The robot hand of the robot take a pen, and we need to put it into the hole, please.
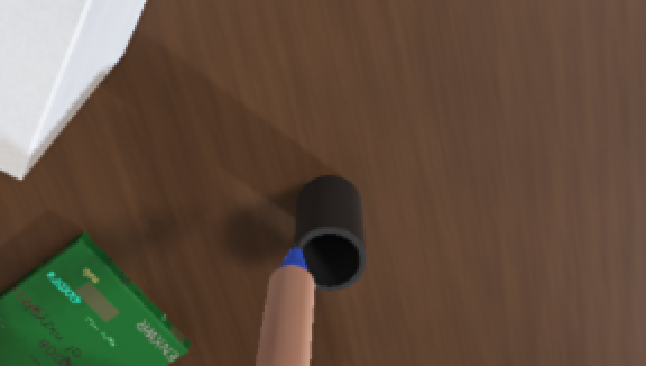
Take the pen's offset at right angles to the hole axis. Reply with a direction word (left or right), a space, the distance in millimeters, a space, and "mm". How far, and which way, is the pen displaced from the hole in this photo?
left 8 mm
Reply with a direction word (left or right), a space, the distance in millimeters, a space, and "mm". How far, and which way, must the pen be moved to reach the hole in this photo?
right 8 mm
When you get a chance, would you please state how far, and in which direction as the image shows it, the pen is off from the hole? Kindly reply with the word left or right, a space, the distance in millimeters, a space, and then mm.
left 8 mm
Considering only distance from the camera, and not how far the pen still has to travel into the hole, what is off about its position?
It is too close to the camera
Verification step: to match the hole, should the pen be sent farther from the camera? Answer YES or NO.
YES
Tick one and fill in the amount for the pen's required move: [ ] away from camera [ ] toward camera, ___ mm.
Away from camera, 9 mm
